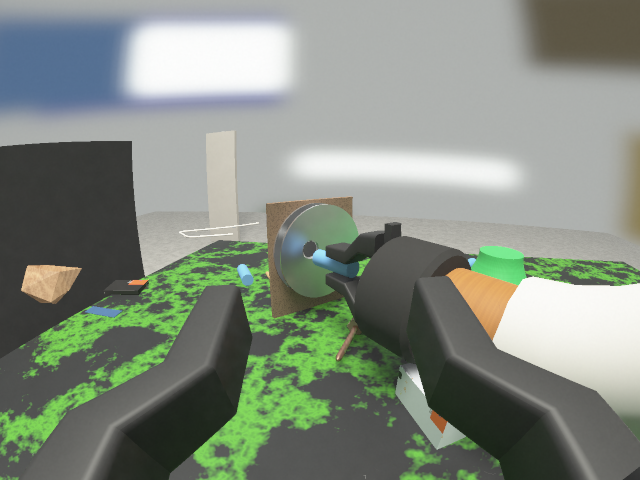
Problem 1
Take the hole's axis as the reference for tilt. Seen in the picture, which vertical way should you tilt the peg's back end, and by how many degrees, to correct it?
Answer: Down, 3°
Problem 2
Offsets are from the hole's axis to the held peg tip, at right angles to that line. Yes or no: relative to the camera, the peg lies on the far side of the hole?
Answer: Yes
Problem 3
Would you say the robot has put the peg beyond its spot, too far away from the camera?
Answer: Yes
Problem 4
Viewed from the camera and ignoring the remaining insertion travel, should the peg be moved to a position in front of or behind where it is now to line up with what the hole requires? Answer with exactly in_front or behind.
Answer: in_front
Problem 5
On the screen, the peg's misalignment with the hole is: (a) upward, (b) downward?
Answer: (b) downward
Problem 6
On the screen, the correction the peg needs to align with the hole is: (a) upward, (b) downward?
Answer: (a) upward
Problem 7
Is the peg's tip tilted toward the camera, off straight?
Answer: Yes.
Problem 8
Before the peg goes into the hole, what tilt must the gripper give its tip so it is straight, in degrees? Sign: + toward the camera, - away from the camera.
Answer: -4°
